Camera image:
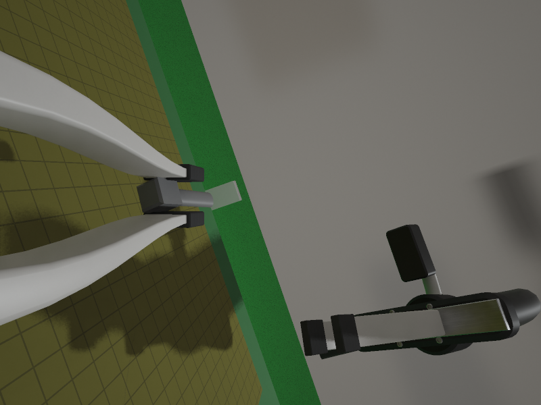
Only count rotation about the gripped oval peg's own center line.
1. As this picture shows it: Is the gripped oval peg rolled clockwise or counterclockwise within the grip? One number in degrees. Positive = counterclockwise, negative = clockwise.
+19

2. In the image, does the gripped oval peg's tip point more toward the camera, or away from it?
Away

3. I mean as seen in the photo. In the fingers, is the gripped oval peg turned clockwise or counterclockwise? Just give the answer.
Counterclockwise
